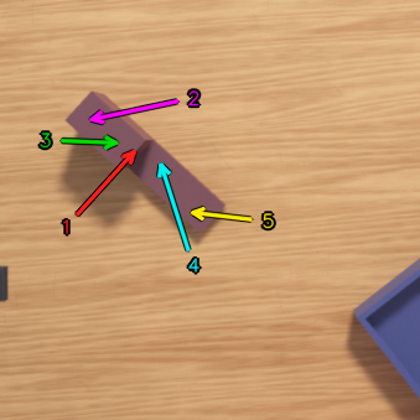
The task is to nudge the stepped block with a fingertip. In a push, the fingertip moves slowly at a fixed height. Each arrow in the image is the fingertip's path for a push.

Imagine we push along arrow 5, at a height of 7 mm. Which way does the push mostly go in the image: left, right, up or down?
left

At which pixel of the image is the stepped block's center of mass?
[127, 143]

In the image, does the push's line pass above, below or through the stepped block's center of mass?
Below it

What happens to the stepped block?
It slides, and turns clockwise by about 10° (seen from above).
